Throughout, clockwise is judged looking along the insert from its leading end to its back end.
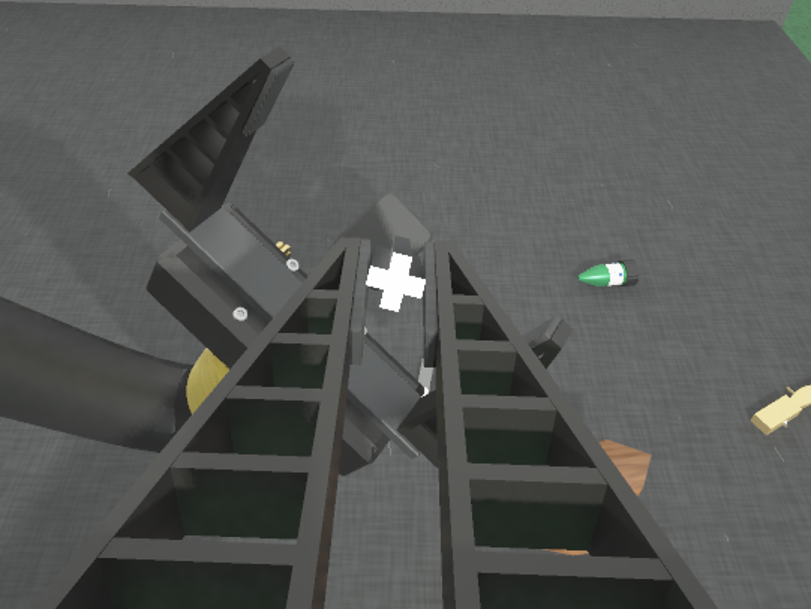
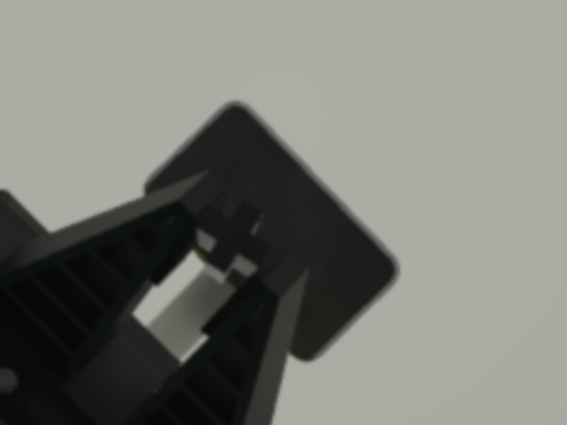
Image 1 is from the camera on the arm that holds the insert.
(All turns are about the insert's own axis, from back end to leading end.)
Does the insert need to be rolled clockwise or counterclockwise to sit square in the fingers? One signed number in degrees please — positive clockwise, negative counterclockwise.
12
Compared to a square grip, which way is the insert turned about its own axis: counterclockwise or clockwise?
counterclockwise
